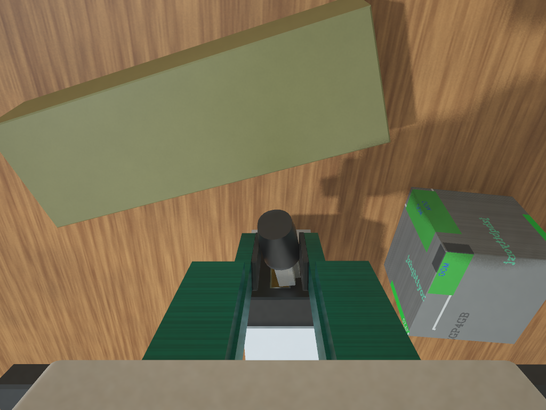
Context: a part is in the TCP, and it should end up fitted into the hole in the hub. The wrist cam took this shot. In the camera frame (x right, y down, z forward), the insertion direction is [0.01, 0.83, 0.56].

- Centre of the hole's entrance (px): (280, 276)
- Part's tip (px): (286, 273)
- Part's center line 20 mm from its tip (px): (280, 246)
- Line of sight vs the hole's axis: 46°
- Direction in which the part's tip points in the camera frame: [0.15, 0.64, 0.75]
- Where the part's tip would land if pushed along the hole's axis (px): (286, 278)

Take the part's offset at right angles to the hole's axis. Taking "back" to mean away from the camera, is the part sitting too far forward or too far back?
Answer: too far forward

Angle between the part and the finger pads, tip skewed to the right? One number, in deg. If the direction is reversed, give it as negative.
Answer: 8

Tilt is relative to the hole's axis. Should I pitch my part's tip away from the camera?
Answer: No.

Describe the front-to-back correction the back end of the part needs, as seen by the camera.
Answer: Leaning away from the camera

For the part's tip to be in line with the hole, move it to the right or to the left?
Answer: Left

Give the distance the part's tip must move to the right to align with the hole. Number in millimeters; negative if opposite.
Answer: -2.8

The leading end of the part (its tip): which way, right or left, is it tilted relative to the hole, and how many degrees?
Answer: Right, 8°

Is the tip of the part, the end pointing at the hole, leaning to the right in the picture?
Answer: Yes
